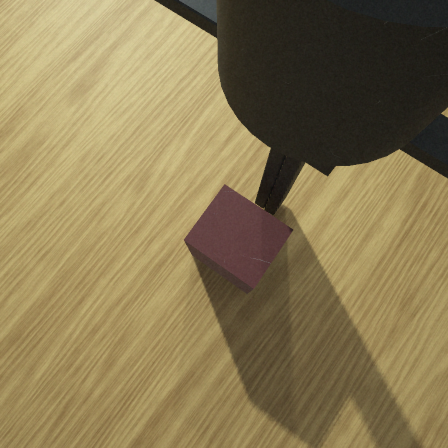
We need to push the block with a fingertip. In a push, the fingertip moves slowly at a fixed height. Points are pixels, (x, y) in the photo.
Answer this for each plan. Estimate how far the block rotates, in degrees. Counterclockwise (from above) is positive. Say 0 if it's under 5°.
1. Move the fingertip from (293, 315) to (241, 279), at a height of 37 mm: -14
